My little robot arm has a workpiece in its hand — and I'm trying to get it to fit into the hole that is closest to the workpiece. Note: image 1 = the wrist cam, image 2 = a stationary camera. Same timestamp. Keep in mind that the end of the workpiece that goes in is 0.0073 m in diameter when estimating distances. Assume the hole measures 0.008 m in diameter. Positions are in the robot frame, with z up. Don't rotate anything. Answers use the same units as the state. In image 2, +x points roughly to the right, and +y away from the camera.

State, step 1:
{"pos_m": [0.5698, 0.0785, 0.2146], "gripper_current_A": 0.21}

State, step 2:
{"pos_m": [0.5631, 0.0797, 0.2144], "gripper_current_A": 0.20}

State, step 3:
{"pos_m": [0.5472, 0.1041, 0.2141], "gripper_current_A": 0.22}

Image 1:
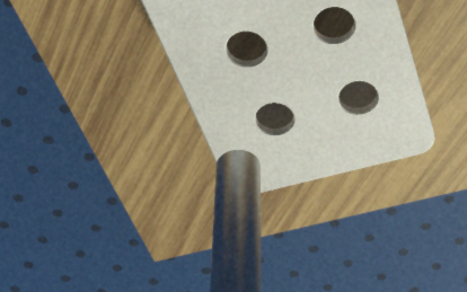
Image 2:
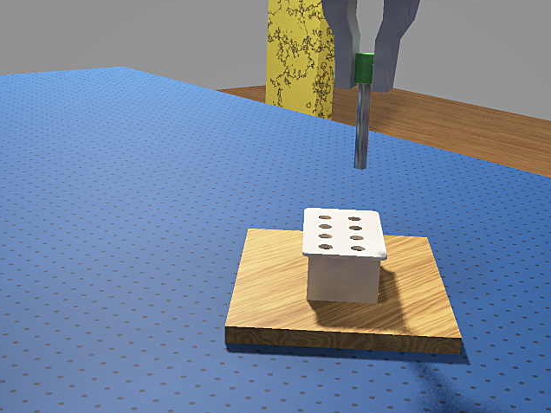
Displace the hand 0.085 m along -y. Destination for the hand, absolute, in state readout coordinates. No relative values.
[0.5472, 0.0191, 0.2141]
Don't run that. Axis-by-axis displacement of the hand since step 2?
[-0.0159, 0.0244, -0.0003]
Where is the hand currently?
[0.5472, 0.1041, 0.2141]
